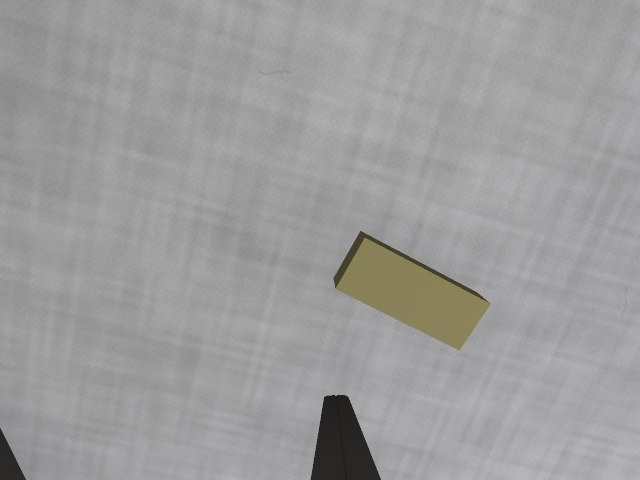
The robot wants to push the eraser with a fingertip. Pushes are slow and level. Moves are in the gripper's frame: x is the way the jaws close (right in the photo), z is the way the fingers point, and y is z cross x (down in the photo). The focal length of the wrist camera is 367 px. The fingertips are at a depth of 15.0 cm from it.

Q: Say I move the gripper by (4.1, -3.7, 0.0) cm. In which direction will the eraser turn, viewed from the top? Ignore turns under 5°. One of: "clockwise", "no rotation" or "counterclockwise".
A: counterclockwise

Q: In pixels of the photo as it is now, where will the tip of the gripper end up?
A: (441, 316)

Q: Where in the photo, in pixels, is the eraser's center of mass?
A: (409, 290)
